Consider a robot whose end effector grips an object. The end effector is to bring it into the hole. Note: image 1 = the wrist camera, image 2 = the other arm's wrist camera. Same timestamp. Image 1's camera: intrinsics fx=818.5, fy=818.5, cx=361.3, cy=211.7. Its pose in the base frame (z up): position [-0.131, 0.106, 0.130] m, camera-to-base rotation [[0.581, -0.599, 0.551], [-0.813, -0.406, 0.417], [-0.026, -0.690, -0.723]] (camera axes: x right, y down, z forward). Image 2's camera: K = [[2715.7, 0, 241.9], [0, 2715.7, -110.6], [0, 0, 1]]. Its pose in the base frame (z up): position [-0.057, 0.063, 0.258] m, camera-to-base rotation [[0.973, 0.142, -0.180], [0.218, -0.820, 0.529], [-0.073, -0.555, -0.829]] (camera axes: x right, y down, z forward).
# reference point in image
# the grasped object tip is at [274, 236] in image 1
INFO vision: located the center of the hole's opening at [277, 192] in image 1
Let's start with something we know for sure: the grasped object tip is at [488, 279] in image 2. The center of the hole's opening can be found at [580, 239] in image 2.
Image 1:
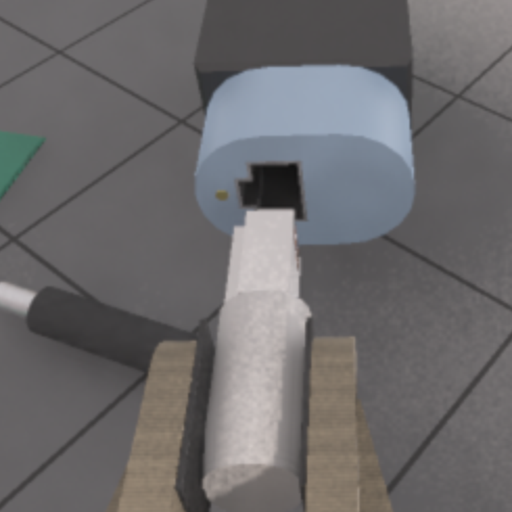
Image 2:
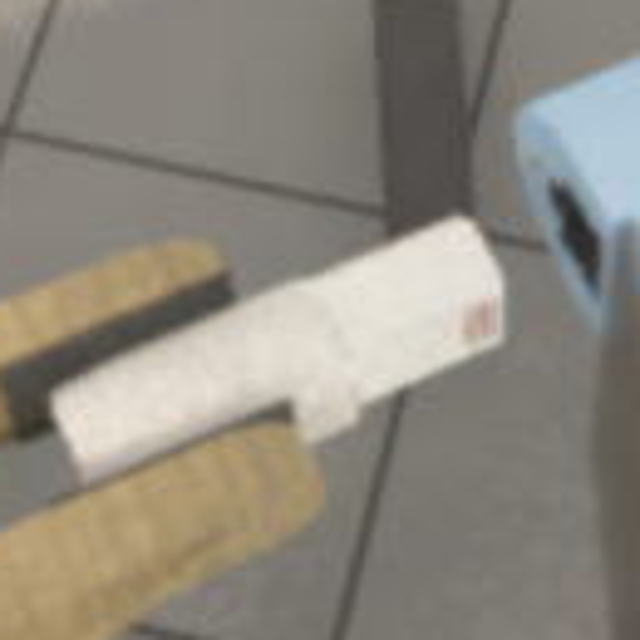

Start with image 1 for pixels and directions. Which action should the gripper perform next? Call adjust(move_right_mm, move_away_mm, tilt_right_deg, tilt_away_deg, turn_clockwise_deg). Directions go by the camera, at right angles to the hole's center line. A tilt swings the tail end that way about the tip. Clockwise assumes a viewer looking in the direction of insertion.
adjust(0.0, 0.0, 0, 0, 0)
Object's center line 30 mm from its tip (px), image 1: [259, 420]
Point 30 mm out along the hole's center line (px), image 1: [264, 357]
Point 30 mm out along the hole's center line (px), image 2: [269, 376]
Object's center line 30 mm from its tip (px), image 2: [172, 418]
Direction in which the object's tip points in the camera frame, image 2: [0.91, -0.37, 0.17]
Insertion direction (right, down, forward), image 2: [0.91, -0.37, 0.17]
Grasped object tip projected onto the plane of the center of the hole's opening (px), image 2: [580, 239]
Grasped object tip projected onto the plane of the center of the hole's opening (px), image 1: [277, 192]
